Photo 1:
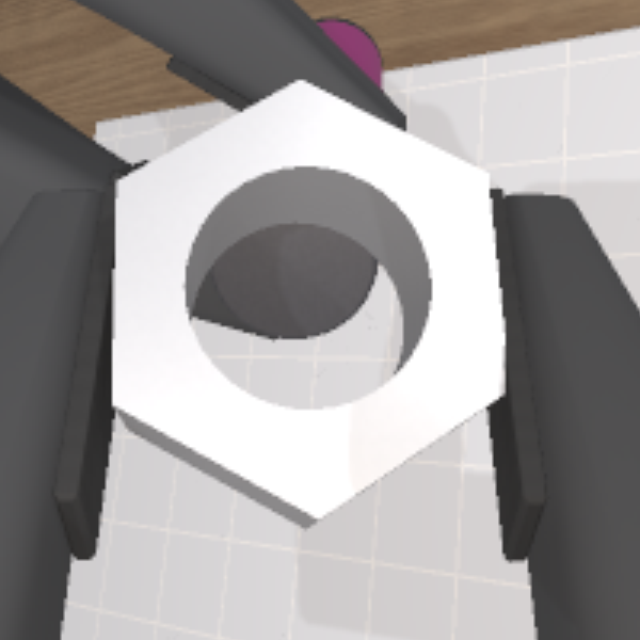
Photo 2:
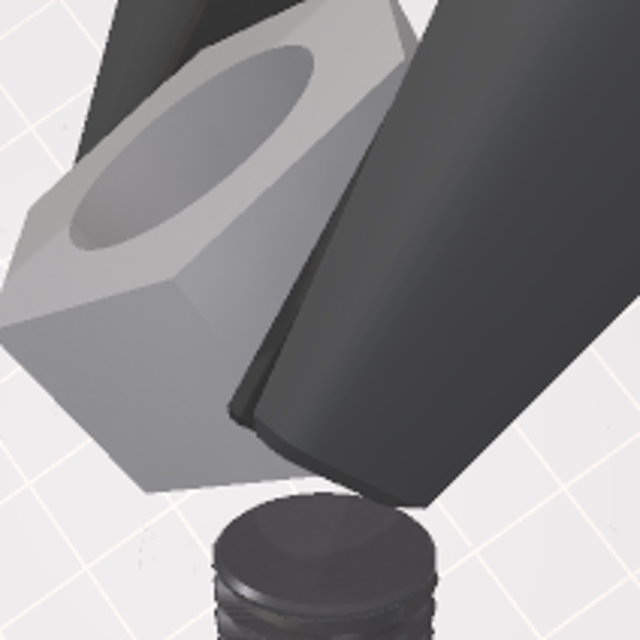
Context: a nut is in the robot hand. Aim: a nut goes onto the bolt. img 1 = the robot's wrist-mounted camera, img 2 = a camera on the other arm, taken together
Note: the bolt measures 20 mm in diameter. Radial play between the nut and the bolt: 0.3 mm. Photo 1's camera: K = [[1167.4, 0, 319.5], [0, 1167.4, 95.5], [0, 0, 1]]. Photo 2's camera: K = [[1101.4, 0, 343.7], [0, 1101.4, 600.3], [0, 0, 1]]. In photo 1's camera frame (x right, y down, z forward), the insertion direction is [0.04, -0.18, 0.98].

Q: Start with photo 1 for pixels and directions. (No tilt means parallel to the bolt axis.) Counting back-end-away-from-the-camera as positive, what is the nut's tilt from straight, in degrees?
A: -34 degrees
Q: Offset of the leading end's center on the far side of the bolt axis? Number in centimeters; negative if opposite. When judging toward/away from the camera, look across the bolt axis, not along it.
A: 0.01
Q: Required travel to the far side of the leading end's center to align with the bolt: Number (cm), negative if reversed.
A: -0.01
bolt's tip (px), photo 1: (292, 260)
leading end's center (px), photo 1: (298, 325)
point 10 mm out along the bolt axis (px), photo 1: (285, 291)
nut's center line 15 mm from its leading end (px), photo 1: (307, 288)
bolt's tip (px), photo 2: (325, 544)
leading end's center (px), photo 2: (320, 330)
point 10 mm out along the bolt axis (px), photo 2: (325, 439)
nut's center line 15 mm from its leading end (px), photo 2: (204, 169)
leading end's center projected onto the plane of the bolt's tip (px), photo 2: (319, 533)
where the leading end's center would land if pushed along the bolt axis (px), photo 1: (308, 263)
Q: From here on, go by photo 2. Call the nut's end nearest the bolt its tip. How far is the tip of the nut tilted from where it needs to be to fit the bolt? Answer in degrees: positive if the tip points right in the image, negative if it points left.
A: +32°
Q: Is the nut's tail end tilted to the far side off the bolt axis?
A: no
